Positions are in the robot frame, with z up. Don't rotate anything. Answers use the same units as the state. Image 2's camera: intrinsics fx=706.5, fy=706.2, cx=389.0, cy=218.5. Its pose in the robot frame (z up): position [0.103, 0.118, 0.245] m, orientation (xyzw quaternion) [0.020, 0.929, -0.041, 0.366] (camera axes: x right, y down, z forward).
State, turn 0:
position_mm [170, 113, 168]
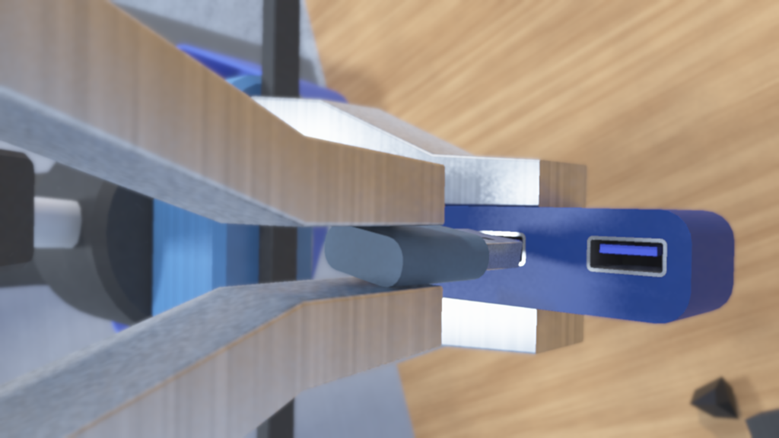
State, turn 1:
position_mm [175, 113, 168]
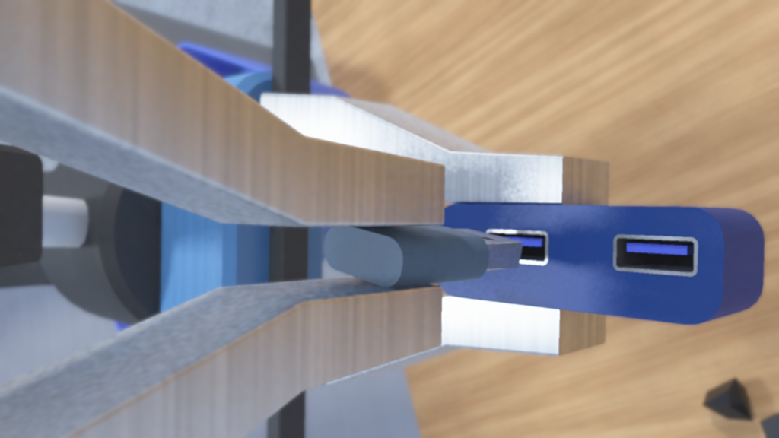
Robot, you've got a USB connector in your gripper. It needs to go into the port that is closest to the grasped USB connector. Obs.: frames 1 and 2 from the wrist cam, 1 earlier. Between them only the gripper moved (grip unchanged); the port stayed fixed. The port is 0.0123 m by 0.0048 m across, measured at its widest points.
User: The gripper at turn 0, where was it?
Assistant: [170, 113, 168]
